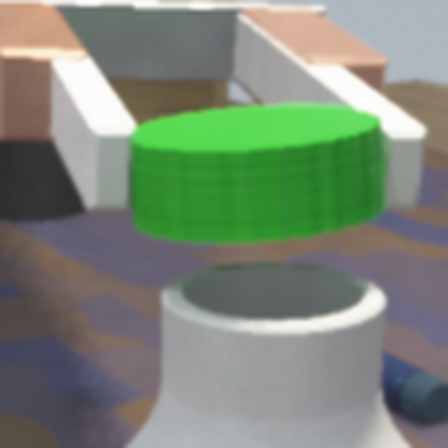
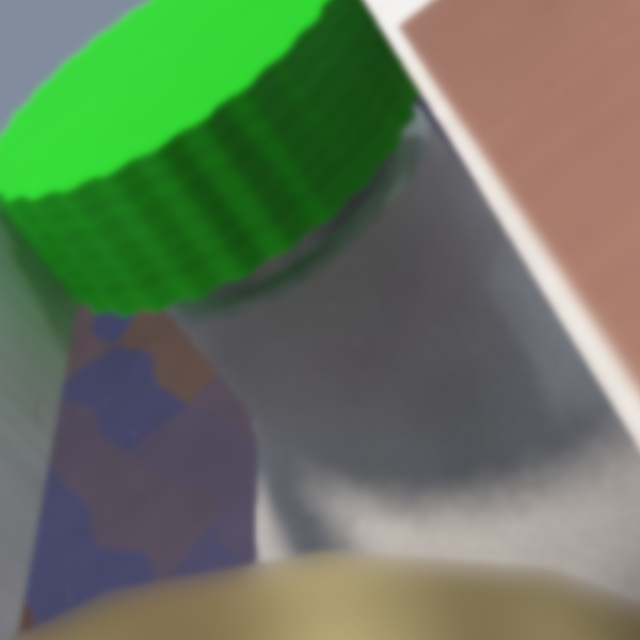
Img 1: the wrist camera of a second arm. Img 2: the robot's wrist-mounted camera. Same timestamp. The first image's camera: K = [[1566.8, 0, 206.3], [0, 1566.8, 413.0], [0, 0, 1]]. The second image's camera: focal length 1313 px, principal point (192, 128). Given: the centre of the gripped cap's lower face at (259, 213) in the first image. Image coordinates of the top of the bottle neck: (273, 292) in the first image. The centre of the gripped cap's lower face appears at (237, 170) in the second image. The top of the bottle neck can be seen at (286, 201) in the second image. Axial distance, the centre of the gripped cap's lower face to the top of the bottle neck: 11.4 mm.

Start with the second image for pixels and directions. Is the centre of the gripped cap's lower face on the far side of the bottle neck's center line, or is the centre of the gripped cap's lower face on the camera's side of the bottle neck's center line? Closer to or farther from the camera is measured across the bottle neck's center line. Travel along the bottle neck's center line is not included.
Camera's side
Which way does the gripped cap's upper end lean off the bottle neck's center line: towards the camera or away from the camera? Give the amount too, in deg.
4 deg towards
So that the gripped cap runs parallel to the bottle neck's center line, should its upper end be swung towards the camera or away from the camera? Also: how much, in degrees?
4 deg away
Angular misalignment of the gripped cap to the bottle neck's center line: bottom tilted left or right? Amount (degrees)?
3 deg left
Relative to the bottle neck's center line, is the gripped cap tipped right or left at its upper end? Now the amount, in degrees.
3 deg right
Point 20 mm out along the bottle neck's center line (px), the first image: (275, 182)
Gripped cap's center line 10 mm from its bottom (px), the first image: (255, 159)
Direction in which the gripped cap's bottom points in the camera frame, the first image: [0.07, 0.94, 0.33]
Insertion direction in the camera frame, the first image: [-0.01, 0.93, 0.37]
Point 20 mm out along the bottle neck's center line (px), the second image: (190, 78)
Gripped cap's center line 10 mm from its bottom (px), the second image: (189, 101)
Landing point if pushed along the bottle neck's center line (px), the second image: (295, 244)
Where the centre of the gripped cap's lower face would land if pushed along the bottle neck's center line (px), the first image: (257, 273)
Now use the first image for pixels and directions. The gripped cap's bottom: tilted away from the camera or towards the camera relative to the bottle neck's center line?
Towards
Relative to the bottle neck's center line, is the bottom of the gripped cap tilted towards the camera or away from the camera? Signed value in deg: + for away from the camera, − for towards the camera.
-2
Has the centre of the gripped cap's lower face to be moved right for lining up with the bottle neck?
Yes
